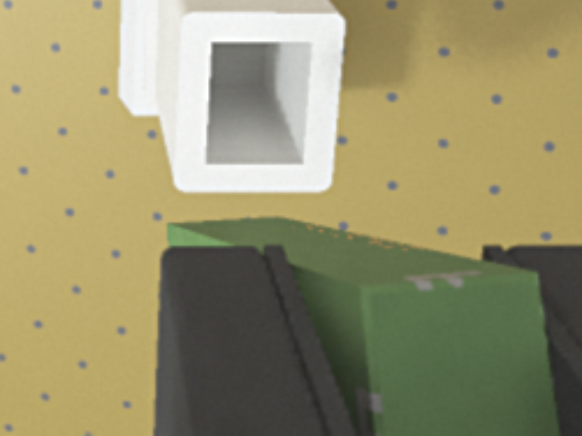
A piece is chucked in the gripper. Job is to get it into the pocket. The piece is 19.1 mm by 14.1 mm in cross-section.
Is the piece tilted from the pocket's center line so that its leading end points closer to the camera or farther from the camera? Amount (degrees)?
farther, 24 degrees

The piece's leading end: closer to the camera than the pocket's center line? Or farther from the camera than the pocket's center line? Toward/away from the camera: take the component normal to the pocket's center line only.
farther

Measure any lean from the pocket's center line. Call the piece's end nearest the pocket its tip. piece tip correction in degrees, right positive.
19

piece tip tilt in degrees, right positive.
-19

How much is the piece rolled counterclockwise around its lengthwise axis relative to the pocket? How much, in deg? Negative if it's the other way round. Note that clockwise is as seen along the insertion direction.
0

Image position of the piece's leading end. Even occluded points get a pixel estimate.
(227, 305)

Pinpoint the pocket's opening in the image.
(258, 104)

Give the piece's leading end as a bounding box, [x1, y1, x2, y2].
[169, 220, 287, 396]

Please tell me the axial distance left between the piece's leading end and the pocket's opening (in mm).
38.4 mm

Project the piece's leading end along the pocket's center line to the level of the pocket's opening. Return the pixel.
(184, 141)
